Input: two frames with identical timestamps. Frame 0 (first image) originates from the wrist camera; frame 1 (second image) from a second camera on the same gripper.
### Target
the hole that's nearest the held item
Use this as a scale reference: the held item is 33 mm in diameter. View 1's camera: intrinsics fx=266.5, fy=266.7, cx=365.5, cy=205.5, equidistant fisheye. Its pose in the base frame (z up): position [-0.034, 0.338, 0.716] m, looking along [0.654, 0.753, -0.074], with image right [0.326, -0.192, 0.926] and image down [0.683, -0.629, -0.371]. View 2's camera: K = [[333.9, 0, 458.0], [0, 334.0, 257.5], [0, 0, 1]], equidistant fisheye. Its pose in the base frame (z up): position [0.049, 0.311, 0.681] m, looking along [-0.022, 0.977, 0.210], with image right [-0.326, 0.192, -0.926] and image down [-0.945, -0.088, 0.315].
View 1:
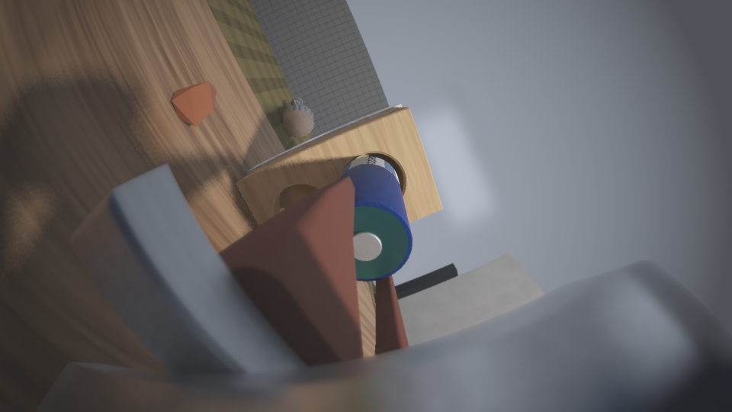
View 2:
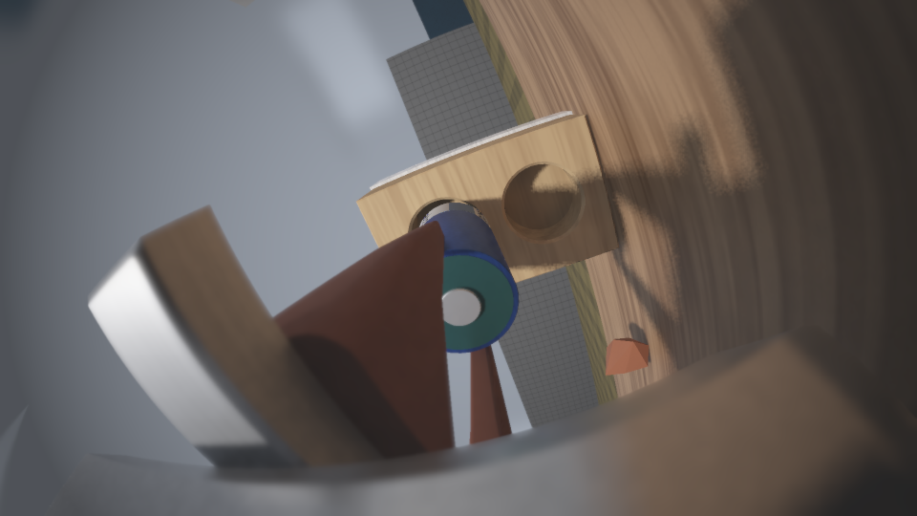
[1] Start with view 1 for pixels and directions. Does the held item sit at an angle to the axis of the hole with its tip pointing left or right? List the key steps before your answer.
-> Tip at (369, 185)
50 mm back along its center line: (365, 230)
If it were straight, that would be at (379, 223)
The difference has a component of 15.1 px left
At about 2.65 px/mm, that's 15.1 / 2.65 = 5.7 mm
Its rear end leans asin(5.7 / 50) = 7° that way, so its tip points right
Final answer: right
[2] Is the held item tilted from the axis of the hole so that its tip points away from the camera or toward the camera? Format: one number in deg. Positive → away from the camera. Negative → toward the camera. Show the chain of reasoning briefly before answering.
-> Tip at (369, 185)
50 mm back along its center line: (365, 230)
If it were straight, that would be at (379, 223)
The difference has a component of 2.9 px away from the camera
At about 2.39 px/mm, that's 2.9 / 2.39 = 1.2 mm
Its rear end leans asin(1.2 / 50) = 1° that way, so its tip points toward the camera
Final answer: -1
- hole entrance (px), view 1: (373, 184)
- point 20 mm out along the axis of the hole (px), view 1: (377, 195)
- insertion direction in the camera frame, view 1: [-0.07, -0.36, 0.93]
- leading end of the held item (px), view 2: (454, 238)
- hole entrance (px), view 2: (448, 237)
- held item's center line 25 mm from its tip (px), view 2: (456, 259)
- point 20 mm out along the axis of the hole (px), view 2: (443, 255)
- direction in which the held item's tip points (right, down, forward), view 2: [-0.03, -0.36, 0.93]
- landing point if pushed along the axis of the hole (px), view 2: (455, 237)
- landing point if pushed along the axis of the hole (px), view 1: (368, 184)
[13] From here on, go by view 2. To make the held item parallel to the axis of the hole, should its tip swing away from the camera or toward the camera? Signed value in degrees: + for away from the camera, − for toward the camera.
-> -5
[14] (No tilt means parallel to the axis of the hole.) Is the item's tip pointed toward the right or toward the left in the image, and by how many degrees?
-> Toward the left, 5°
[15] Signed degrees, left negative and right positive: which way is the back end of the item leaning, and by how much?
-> +5°
